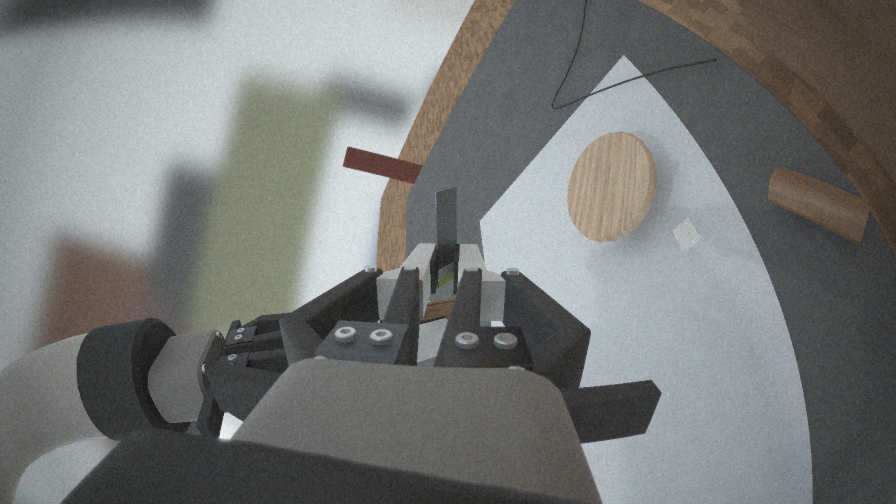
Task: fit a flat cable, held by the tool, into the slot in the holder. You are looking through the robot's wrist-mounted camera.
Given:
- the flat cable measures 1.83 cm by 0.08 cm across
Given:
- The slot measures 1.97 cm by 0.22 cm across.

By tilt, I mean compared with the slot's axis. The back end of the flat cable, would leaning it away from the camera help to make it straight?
Yes

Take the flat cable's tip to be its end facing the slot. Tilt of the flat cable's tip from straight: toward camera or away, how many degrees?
Away, 4°

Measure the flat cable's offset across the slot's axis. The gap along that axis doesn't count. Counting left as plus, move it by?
4.8 mm

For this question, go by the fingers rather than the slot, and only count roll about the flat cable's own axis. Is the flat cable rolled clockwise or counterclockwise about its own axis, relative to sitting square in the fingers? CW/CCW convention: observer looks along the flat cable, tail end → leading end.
clockwise

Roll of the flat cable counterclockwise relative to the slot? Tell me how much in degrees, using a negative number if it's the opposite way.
34

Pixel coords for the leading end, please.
[447, 281]

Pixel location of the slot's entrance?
[438, 303]

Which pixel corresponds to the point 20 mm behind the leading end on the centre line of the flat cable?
[447, 246]

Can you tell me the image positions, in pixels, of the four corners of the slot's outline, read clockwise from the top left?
[421, 305], [454, 299], [456, 301], [422, 306]

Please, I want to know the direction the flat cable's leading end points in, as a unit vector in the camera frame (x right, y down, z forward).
[0.02, 0.94, 0.34]

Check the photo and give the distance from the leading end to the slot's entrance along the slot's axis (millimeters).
11.5

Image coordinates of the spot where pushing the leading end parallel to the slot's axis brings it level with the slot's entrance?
[447, 301]

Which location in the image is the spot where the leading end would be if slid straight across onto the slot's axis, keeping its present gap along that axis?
[438, 283]
